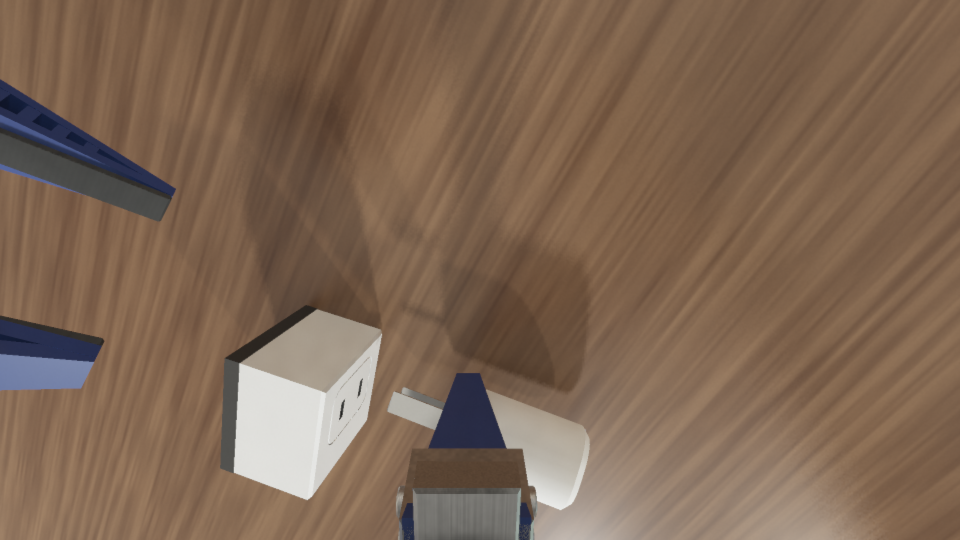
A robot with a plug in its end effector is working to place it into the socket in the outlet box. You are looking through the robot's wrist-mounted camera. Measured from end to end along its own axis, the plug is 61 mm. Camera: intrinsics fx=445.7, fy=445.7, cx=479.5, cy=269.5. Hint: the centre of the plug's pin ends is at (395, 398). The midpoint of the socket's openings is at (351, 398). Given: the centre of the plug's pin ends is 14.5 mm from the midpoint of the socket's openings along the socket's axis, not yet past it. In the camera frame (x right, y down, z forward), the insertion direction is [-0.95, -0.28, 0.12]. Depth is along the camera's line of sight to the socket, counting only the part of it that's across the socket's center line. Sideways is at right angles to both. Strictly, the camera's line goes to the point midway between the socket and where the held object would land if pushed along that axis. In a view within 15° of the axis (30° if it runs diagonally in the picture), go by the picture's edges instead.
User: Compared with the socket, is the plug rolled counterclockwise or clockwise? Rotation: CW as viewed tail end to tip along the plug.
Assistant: Clockwise
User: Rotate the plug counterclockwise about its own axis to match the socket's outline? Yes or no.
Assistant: Yes
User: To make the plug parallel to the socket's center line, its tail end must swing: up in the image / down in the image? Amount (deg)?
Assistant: Up, 2°
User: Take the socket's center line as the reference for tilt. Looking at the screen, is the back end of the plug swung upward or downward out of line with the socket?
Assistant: downward
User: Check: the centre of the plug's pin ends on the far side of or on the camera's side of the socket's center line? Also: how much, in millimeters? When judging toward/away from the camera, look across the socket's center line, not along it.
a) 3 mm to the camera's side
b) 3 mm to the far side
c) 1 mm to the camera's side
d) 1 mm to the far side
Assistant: a
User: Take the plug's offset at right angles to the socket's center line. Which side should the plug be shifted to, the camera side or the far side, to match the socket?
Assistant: The far side, 3 mm.
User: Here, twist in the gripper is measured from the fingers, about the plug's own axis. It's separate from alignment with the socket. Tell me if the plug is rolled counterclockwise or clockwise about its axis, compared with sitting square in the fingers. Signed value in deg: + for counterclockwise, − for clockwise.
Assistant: -27
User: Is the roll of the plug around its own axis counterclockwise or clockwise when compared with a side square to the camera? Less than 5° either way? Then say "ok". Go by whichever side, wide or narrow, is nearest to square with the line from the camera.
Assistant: Counterclockwise
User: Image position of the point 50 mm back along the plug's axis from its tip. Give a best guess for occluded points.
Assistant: (543, 455)
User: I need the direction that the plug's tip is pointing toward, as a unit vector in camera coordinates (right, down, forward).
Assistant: [-0.94, -0.33, 0.10]
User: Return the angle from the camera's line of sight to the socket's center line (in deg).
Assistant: 73°
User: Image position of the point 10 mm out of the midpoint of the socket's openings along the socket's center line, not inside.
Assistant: (379, 408)
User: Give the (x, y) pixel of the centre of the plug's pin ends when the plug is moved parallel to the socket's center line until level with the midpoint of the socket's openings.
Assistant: (354, 384)
